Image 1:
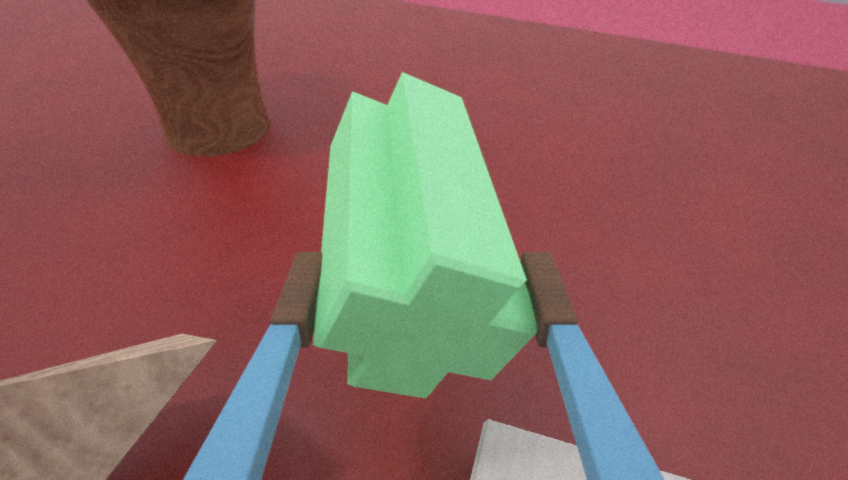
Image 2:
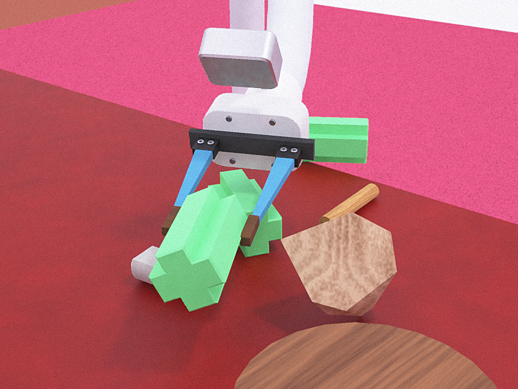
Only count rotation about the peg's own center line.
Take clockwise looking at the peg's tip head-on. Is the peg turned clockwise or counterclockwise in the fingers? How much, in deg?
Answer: 26° counterclockwise
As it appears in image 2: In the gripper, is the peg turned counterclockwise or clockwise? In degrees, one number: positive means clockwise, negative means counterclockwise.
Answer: -26
